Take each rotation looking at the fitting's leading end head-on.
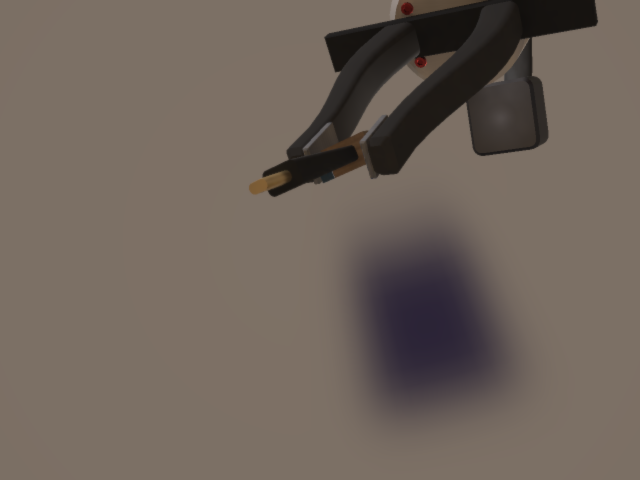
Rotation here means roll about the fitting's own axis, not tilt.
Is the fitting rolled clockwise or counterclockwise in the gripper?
counterclockwise
